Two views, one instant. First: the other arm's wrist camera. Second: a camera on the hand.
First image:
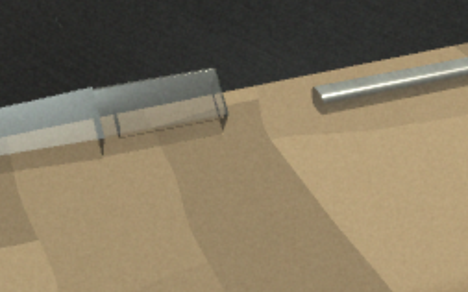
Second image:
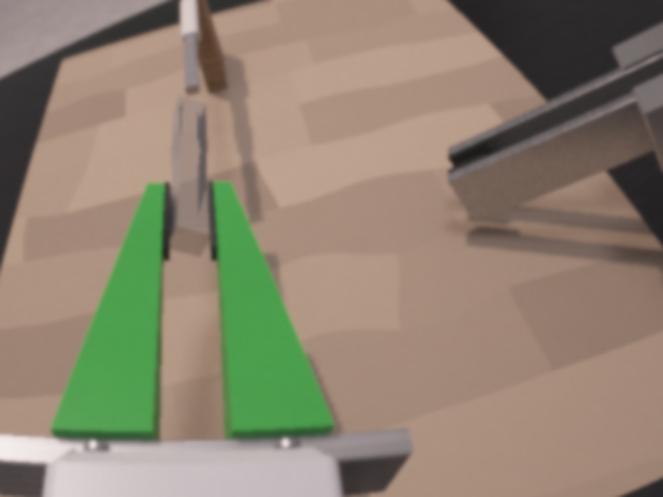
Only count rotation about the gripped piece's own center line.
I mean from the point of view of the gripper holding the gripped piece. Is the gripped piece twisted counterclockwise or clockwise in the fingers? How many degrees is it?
20° clockwise
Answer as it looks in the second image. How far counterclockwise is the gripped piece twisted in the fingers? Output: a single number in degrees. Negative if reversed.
-20
